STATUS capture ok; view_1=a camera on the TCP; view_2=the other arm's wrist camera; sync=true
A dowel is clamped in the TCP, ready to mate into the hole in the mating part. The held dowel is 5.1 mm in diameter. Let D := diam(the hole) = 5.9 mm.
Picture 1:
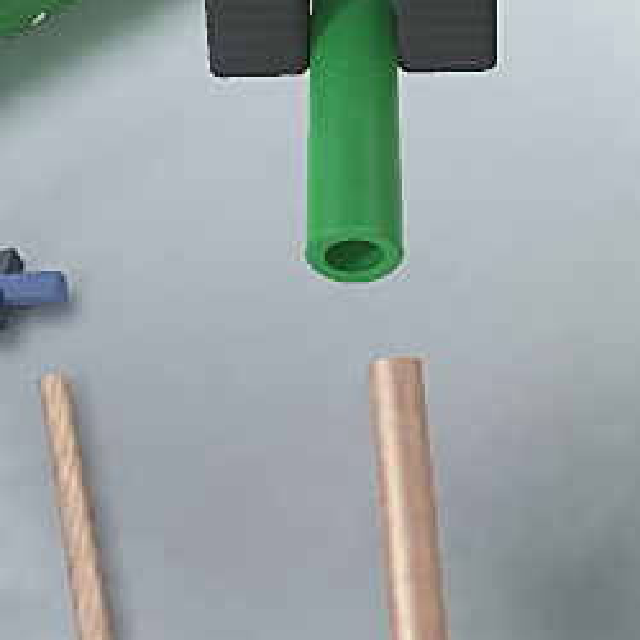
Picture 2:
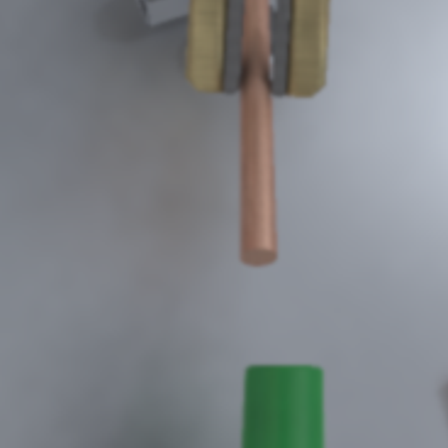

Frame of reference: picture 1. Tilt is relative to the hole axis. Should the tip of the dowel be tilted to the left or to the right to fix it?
The tip should be tilted to the right.

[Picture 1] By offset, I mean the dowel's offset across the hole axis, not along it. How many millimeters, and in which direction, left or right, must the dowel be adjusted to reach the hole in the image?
3.7 mm, left

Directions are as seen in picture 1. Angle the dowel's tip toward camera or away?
away
